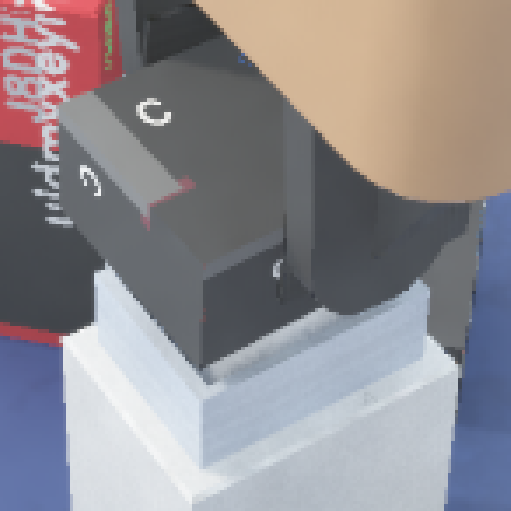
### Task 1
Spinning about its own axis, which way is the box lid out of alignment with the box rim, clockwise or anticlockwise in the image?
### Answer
It's out anticlockwise.

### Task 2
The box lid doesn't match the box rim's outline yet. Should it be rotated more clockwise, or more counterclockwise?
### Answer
It should be rotated more clockwise.

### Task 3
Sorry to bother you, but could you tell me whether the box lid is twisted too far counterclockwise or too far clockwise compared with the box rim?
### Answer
Counterclockwise

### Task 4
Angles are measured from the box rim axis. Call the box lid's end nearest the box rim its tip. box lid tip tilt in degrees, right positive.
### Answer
-2

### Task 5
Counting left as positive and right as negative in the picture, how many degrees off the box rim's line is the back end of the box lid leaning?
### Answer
-2°

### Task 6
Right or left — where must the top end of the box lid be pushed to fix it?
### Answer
It must be pushed to the left.

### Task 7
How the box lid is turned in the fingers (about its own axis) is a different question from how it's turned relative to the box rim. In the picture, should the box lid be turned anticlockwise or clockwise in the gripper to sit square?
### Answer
clockwise

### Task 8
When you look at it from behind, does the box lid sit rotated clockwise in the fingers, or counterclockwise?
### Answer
counterclockwise

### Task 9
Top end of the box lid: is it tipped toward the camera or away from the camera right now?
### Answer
toward

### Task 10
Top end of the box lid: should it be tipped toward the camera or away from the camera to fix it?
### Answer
away
